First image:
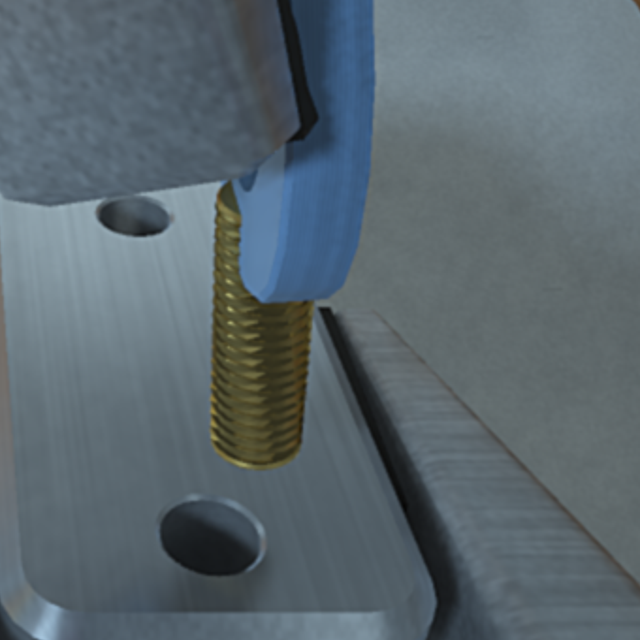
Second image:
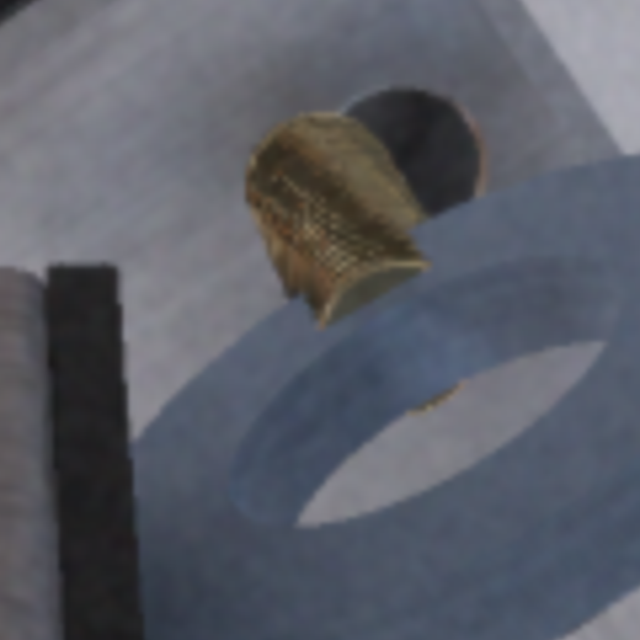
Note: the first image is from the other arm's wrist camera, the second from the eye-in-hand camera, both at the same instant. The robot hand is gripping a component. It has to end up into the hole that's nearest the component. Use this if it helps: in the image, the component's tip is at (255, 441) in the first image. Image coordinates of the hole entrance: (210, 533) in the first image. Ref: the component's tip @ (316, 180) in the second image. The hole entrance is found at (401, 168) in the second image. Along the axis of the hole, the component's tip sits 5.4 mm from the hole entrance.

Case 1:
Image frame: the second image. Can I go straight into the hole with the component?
No. Tilt the component's tail end 2° left and 6° up in the image, pivoting on its leading end. Shift the component 0.004 m right and 0.001 m down in the image. Then push it straight in.
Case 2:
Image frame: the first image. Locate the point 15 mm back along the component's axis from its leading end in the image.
(265, 249)
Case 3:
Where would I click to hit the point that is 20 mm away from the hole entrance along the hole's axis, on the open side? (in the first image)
(257, 289)
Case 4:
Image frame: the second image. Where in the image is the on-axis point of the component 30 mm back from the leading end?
(464, 464)
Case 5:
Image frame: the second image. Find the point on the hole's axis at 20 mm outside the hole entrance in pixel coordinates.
(483, 274)
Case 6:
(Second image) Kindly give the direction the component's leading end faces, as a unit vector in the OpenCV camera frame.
[-0.03, -0.29, 0.96]
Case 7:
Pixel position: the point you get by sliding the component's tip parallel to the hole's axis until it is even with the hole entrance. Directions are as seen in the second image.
(301, 155)
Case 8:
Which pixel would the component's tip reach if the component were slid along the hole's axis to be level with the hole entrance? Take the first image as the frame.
(243, 499)
